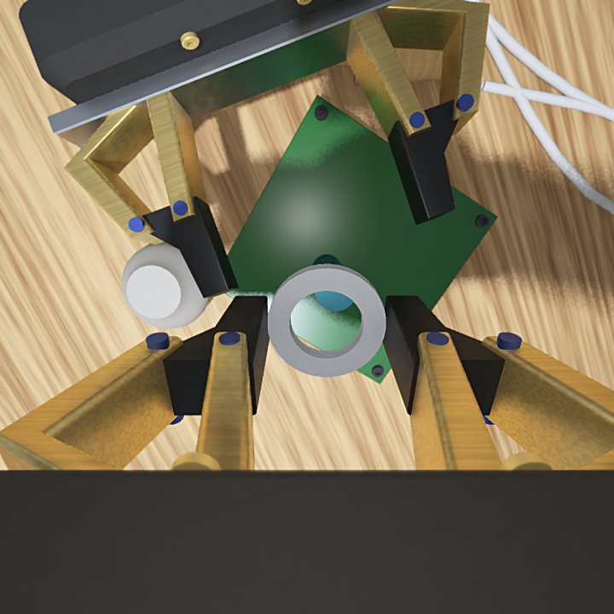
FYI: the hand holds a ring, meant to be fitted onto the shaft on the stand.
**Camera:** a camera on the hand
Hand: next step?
Tilt the ring's rear end 2 deg right and 8 deg up in the image, pivoting on its leading end. Shift the ring 3.5 mm right and 6.7 mm up in the image. Then slide it straight on.
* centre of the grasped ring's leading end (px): [326, 318]
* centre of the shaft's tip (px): [335, 290]
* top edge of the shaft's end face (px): [336, 269]
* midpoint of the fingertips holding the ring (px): [326, 319]
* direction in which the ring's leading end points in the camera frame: [0.04, -0.36, 0.93]
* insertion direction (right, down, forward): [0.00, -0.22, 0.98]
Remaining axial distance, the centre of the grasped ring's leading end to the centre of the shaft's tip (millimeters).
Unclear when looking along the axis: probably 5 to 17 mm. A look from the side would help.
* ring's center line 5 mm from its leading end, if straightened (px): [327, 323]
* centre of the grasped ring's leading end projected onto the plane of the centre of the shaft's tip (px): [324, 311]
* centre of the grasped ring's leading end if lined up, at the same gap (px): [338, 296]
